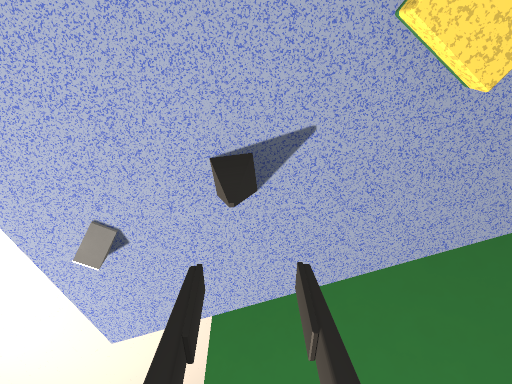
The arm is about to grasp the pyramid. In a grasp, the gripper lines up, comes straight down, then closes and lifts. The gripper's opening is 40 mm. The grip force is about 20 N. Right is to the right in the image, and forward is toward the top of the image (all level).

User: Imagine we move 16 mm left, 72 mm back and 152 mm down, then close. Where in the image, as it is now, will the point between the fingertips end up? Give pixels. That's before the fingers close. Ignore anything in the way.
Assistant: [232, 219]

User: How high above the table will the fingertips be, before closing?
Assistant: 38 mm

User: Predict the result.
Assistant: The fingers miss it, and close on air.

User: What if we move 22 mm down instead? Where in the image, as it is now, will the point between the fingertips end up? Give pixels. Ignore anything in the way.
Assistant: [250, 243]

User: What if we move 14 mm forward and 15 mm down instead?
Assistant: [249, 230]
